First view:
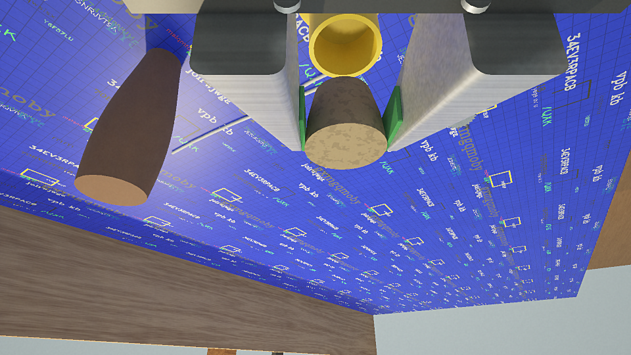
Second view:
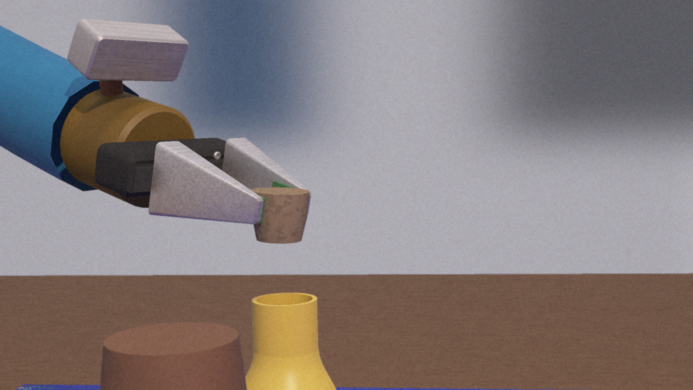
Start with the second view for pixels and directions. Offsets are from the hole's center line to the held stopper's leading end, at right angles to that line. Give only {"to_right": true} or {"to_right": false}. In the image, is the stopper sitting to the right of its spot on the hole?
{"to_right": false}

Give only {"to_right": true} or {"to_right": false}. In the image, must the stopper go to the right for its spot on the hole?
{"to_right": true}

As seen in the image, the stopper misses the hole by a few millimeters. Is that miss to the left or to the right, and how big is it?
To the left, 2.1 mm

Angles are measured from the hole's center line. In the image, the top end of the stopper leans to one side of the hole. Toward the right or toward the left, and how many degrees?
Toward the right, 2.6°

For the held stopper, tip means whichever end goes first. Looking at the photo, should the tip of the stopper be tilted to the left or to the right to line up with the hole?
To the right.

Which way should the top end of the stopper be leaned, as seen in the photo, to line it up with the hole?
Left

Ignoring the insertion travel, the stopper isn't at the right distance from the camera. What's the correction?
Move it farther from the camera.

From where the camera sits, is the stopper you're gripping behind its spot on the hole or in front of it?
In front

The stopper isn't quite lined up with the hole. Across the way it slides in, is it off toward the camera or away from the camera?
toward

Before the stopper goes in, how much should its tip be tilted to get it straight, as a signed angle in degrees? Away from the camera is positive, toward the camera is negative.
-2.3°

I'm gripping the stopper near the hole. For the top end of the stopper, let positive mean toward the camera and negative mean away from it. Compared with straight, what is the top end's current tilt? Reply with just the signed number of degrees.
2.3

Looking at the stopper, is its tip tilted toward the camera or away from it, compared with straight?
away
